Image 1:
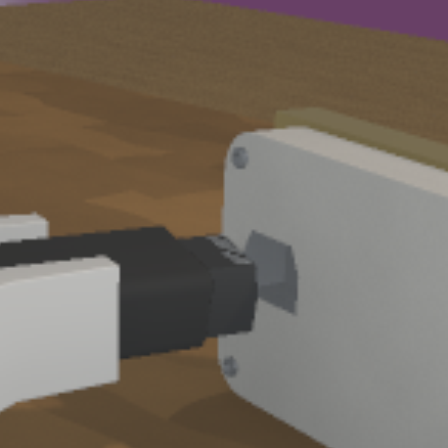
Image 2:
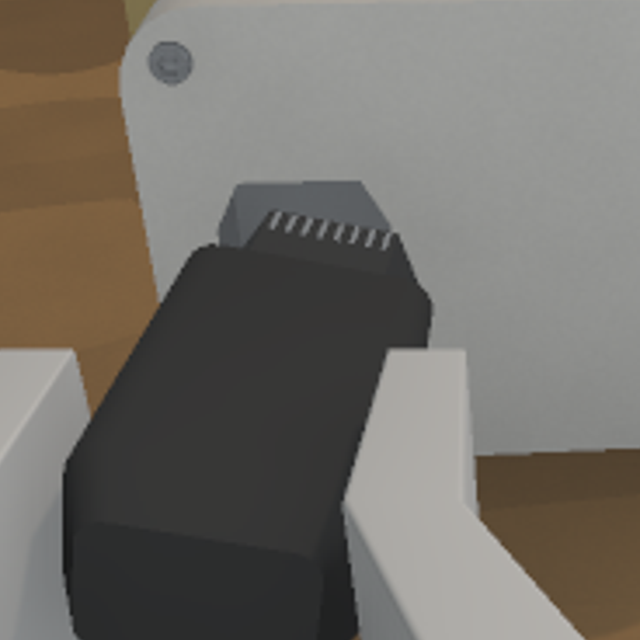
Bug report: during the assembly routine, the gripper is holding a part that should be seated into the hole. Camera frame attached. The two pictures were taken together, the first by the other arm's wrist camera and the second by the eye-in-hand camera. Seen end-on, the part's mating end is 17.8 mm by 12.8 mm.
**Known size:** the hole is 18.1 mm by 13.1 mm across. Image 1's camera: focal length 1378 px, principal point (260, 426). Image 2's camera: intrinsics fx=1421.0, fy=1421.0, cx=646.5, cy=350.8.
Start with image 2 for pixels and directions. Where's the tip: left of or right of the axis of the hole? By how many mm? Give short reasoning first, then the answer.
Tip at (329, 277), hole at (305, 238)
Gap along the axis ≈ 10.9 mm
Pushed straight in, it lands at (338, 229)
Its miss has a component of 30.3 px right
Scale that way ≈ 9.66 px/mm
Offset = 30.3 / 9.66 = 3.1 mm
Answer: 3.1 mm right
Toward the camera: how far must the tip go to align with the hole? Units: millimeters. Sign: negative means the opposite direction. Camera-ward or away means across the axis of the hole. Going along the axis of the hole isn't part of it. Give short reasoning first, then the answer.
Image 2: tip at (329, 277), hole at (305, 238)
Image 1: tip at (234, 278), hole at (269, 270)
Let g be the gap along the axis, d the offset away from image 2's camera, and s the offset to the right in image 2
s ≈ 3.1 mm
In image 2 it looks 3.3 mm out along the axis: 0.46 g + 0.89 d - 0.02 s = 3.3
In image 1 it looks 6.7 mm out along the axis: 0.81 g + 0.36 d - 0.46 s = 6.7
Solving: g = 10.8 mm, d = -1.8 mm
Answer: -1.8
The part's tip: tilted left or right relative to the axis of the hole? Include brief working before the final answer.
Tip at (329, 277)
30 mm back along its center line: (259, 450)
If it were straight, that would be at (296, 449)
The difference has a component of 36.5 px left
At about 12.57 px/mm, that's 36.5 / 12.57 = 2.9 mm
Its rear end leans asin(2.9 / 30) = 6° that way, so its tip points right
Answer: right
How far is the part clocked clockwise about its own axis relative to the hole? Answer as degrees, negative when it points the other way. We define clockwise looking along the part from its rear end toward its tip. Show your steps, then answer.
Across its tip, its midline runs from (239, 261) to (417, 293)
Matched to the hole, that would run from (240, 276) to (418, 278)
So it's rolled about 11° clockwise
Answer: 11
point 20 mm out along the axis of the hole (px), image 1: (183, 285)
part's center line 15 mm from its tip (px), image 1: (163, 288)
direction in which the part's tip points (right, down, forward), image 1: [0.86, -0.16, 0.49]
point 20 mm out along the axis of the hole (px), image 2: (283, 332)
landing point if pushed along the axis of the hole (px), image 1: (280, 270)
